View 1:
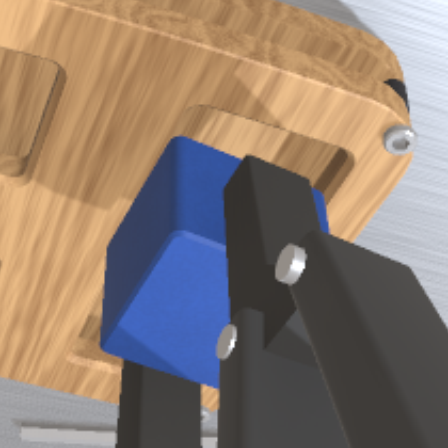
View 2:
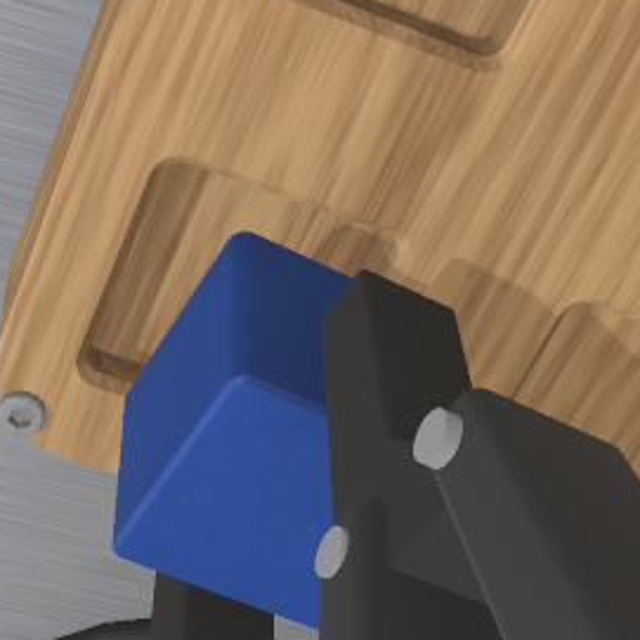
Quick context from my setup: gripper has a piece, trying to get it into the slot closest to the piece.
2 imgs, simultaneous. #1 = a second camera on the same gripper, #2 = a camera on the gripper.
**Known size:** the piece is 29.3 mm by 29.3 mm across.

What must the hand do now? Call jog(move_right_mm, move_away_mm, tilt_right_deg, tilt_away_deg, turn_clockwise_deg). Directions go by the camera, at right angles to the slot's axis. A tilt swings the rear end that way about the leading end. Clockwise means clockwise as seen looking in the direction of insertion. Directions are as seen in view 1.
jog(5.0, 1.5, -3, 8, -6)
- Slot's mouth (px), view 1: (242, 187)
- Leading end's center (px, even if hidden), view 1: (213, 221)
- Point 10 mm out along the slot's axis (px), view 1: (241, 228)
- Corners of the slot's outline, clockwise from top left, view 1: (193, 107), (352, 157), (283, 256), (138, 216)
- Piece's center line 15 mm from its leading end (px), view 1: (215, 280)
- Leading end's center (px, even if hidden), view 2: (287, 365)
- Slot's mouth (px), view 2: (240, 310)
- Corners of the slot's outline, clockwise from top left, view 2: (167, 161), (406, 244), (304, 442), (82, 373)
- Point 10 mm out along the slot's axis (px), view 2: (245, 354)
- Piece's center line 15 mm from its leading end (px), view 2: (290, 454)
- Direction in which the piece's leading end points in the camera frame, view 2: [0.02, -0.70, 0.71]
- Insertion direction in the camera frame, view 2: [-0.04, -0.60, 0.80]
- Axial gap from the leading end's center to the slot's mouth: 10 mm
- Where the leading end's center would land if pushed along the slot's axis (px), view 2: (281, 321)
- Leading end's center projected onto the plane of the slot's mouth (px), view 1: (214, 181)
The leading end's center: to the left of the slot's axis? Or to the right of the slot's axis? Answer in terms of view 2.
Right
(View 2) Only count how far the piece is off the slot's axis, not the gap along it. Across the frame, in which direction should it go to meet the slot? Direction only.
left
